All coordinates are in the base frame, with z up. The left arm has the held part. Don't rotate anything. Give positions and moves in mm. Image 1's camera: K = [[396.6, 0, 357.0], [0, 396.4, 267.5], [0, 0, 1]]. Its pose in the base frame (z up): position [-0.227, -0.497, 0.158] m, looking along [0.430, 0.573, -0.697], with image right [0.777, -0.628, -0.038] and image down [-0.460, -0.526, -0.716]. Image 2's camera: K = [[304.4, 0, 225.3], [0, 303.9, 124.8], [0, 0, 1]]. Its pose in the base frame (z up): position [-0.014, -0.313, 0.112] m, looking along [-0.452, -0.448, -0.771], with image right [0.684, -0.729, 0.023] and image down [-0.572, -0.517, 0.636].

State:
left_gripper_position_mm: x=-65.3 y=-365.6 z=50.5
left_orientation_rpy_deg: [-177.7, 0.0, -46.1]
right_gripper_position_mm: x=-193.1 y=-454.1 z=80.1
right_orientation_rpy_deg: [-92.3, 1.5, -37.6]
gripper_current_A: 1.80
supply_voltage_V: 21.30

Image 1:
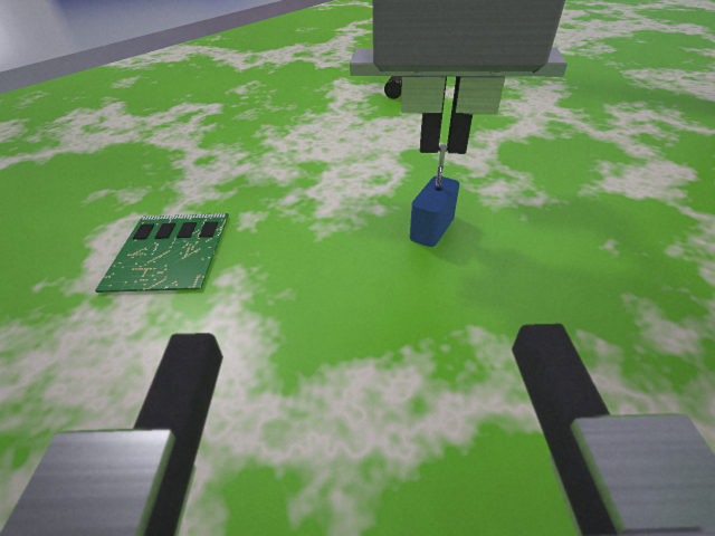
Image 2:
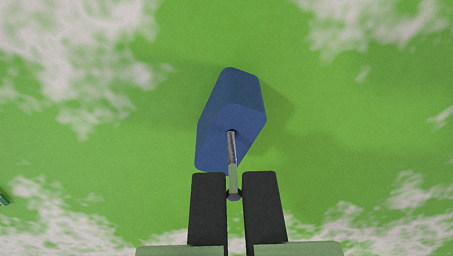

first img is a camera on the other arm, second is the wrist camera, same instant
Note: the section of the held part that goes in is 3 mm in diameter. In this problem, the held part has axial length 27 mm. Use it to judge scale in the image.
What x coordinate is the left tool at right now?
-65.3 mm

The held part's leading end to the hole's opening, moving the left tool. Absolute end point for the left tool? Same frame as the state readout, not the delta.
x=-66.1 y=-367.1 z=49.1

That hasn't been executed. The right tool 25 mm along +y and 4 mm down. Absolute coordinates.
x=-193.1 y=-429.1 z=76.1
